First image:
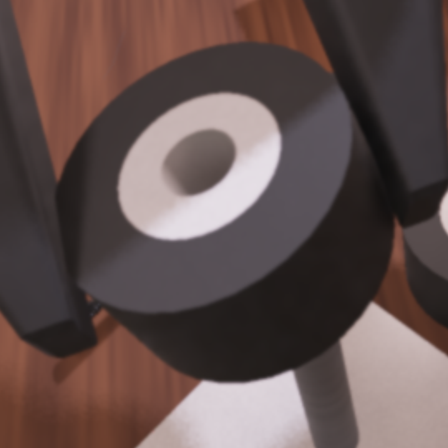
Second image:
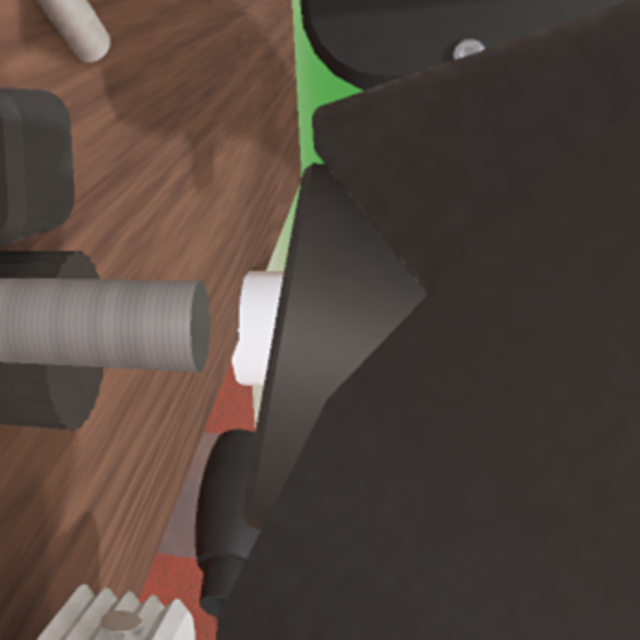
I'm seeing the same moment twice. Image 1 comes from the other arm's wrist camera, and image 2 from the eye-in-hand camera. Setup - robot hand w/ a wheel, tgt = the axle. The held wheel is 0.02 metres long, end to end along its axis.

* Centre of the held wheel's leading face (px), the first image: [261, 247]
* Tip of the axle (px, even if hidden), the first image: [287, 238]
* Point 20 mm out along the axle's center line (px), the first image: [264, 147]
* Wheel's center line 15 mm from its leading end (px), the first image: [216, 186]
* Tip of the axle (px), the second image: [200, 326]
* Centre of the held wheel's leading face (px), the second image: [274, 339]
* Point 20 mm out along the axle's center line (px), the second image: [414, 333]
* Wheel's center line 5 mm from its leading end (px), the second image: [323, 349]
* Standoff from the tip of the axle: 6 mm
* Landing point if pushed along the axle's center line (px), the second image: [212, 336]
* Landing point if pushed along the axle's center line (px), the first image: [268, 274]

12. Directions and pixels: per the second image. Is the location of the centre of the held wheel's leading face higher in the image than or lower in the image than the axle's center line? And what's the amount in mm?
1 mm lower

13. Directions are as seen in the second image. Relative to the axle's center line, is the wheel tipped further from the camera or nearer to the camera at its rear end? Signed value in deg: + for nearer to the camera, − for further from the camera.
-7

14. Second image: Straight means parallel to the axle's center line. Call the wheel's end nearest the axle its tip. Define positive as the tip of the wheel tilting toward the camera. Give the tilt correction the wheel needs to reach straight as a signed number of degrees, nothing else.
-7

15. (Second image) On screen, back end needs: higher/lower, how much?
Higher, 10°

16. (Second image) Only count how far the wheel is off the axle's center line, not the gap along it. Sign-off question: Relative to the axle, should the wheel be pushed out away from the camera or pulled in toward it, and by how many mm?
In toward the camera, 6 mm
